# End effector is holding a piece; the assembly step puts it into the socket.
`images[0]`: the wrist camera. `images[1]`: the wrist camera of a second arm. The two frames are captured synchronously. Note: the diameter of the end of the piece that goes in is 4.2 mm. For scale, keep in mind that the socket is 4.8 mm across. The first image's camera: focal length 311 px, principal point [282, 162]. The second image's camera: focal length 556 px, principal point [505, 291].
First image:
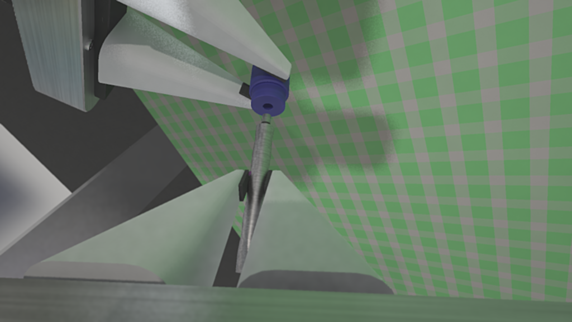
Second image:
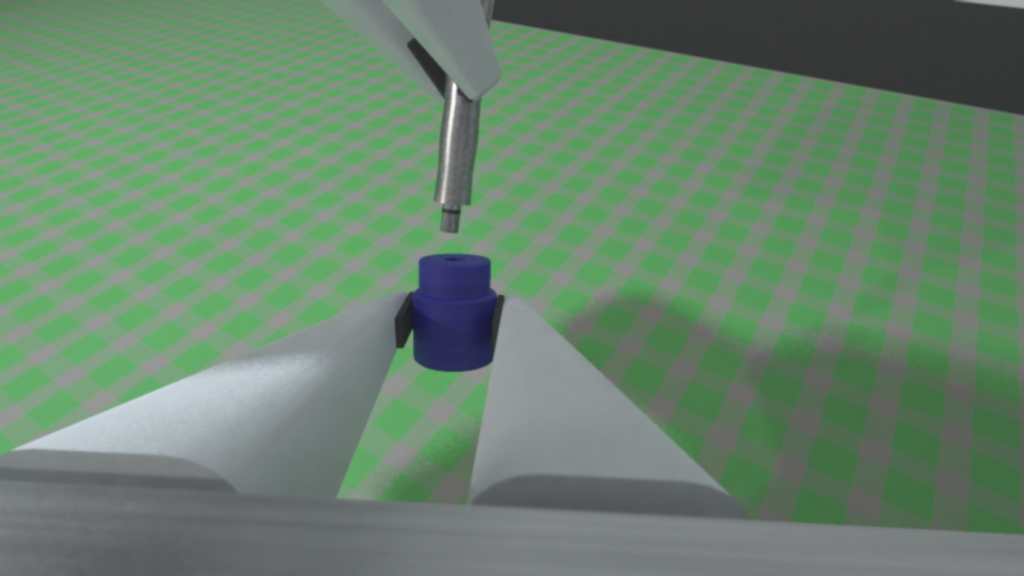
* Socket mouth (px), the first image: [267, 106]
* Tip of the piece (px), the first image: [266, 115]
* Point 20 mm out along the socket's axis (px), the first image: [264, 142]
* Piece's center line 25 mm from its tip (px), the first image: [260, 165]
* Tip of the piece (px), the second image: [449, 231]
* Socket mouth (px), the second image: [454, 259]
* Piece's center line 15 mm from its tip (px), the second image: [456, 164]
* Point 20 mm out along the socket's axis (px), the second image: [455, 169]
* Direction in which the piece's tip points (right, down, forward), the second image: [-0.13, 0.97, 0.23]
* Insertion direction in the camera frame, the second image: [-0.02, 0.97, 0.23]
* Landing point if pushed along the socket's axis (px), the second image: [449, 259]
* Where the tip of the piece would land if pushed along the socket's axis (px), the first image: [267, 104]

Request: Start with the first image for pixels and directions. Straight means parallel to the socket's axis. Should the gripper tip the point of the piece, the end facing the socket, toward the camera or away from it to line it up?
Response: Away from it

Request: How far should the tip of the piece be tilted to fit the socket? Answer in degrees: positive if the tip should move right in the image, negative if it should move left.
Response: -2°

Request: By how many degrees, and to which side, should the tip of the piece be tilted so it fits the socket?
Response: 2° to the left

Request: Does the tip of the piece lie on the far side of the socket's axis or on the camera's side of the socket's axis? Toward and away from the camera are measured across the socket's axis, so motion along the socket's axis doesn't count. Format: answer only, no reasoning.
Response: Camera's side

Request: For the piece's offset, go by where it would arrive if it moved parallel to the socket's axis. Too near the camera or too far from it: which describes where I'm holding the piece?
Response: Too near the camera.

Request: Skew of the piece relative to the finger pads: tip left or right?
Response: Right

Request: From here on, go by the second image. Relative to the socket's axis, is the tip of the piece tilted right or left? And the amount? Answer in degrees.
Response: 6° left

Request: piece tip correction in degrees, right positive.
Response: 6
